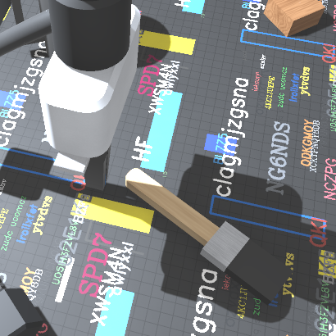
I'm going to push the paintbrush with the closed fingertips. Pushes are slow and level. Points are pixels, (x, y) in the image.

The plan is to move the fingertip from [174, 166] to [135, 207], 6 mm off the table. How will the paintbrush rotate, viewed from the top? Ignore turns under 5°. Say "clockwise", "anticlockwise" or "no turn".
anticlockwise
